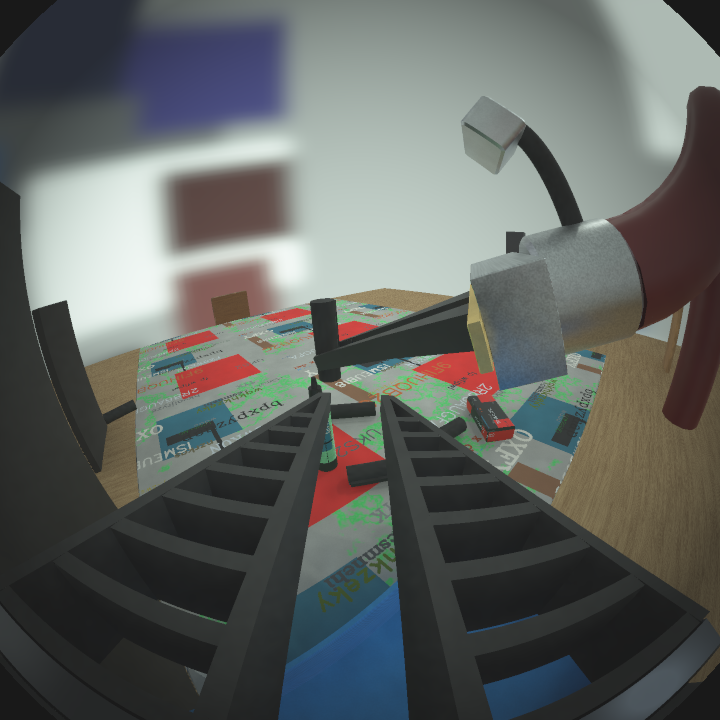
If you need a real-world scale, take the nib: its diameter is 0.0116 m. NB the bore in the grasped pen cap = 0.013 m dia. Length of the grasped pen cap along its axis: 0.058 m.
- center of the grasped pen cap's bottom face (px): (330, 377)
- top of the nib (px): (313, 377)
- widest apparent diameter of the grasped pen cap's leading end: 22 px
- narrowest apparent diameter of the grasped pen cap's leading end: 10 px
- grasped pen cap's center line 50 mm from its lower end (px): (323, 311)
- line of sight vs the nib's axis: 66°
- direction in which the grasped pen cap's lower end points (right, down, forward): [0.06, 0.92, 0.38]
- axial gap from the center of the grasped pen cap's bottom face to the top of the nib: 2.2 mm
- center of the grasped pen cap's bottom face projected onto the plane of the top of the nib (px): (330, 380)
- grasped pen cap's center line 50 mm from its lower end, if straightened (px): (322, 311)
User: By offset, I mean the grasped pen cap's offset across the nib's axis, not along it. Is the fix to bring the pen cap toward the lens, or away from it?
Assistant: Away from the lens, 9.2 mm.
